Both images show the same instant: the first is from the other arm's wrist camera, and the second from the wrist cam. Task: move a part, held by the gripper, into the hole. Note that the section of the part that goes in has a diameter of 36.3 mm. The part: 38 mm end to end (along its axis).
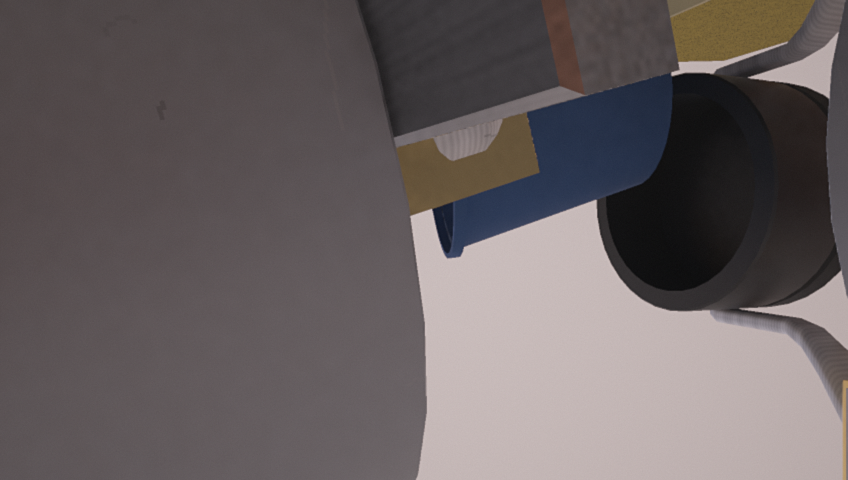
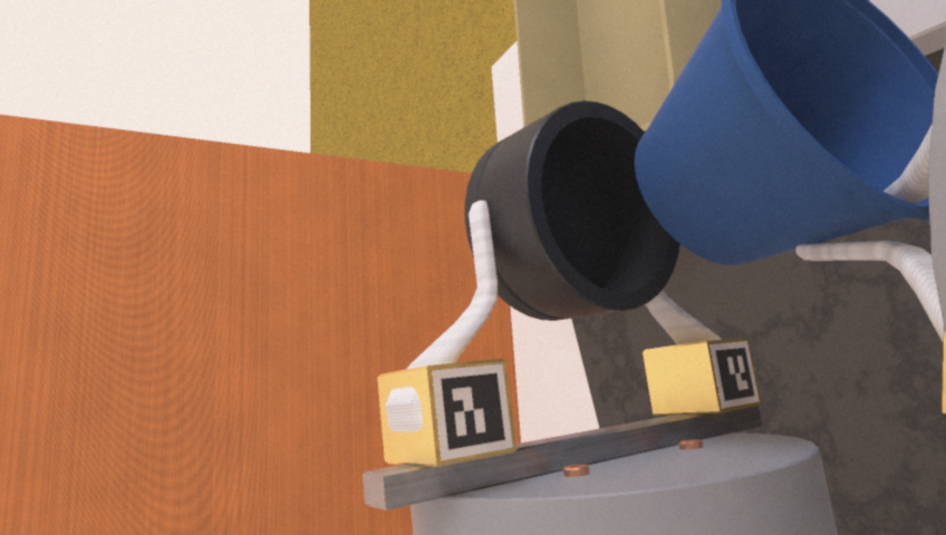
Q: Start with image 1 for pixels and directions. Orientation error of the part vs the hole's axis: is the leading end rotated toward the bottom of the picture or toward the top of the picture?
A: up
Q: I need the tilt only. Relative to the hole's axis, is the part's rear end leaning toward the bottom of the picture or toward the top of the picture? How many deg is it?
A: down, 10 degrees
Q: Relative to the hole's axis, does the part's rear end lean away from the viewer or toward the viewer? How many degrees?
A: away, 14 degrees
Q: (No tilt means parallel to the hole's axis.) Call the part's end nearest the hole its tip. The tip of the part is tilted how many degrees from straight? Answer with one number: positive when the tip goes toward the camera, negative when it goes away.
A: +14°
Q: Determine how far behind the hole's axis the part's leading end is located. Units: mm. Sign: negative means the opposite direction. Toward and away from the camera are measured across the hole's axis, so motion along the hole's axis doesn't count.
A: +5.4
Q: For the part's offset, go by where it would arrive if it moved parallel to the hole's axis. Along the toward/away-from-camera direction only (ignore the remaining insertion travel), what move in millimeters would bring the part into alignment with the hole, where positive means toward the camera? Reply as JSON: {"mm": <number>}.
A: {"mm": 5.4}
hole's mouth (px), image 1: (668, 193)
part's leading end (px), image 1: (624, 93)
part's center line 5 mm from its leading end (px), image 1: (599, 96)
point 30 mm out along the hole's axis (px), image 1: (535, 189)
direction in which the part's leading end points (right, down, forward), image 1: [0.99, -0.12, 0.05]
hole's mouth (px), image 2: (611, 203)
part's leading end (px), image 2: (703, 191)
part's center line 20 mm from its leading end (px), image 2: (774, 137)
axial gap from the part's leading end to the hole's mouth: 9.3 mm
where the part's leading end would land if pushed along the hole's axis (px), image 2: (669, 202)
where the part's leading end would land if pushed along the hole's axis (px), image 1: (662, 97)
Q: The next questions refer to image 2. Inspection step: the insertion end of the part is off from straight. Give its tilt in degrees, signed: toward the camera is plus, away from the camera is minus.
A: -3°
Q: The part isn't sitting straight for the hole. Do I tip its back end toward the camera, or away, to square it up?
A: Away
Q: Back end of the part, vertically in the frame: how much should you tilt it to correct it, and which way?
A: 17°, down
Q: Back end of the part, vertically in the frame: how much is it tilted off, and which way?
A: 17°, up
